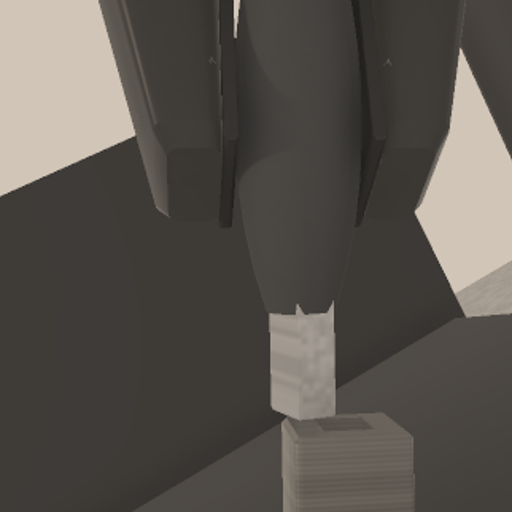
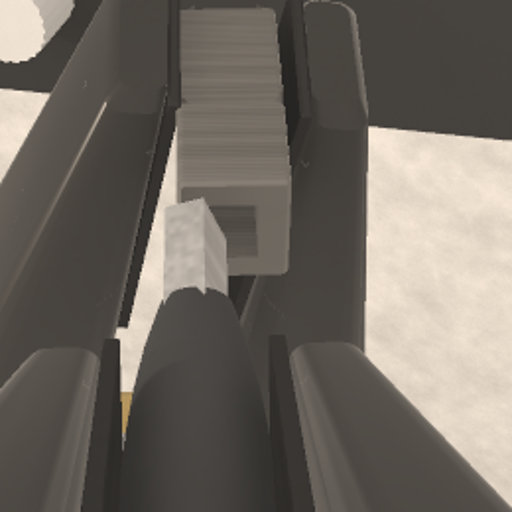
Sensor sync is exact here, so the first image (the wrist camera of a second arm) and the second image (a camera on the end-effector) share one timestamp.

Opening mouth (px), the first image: [344, 424]
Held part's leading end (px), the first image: [303, 412]
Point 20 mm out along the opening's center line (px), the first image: [339, 177]
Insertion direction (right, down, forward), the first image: [0.02, 1.00, -0.02]
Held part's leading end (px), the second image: [195, 222]
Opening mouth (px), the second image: [233, 232]
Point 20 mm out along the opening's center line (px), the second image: [244, 449]
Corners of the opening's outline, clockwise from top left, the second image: [209, 206], [259, 205], [257, 257], [209, 257]
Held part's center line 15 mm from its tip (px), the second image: [197, 387]
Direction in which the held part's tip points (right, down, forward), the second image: [-0.01, -0.62, 0.78]
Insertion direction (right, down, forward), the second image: [-0.02, -0.58, 0.81]
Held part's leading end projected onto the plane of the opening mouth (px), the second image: [195, 214]
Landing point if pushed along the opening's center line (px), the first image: [303, 421]
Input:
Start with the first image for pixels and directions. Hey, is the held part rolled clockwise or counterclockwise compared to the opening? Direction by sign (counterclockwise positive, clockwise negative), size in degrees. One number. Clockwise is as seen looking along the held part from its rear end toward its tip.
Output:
19.6
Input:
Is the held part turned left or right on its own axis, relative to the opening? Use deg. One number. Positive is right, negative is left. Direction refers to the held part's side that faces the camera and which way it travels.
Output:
19.6
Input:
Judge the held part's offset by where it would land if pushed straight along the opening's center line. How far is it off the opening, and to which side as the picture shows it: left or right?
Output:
3.3 mm to the left
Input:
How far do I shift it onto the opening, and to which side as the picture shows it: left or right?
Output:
3.3 mm to the right
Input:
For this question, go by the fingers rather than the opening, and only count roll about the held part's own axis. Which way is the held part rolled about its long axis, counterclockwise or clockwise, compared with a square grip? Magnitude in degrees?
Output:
Counterclockwise, 19.6°
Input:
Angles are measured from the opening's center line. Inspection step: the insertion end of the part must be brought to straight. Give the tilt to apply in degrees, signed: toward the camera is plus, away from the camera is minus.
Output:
3.3°
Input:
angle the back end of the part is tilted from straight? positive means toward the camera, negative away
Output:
+3.3°
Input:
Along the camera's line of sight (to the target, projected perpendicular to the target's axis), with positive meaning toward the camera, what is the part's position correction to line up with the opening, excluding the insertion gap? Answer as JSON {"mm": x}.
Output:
{"mm": 1.7}
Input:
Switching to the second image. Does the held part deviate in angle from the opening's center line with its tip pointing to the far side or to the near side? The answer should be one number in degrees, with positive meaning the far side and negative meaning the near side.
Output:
-3.3
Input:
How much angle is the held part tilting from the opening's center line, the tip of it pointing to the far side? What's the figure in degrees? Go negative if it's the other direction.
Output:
-3.3
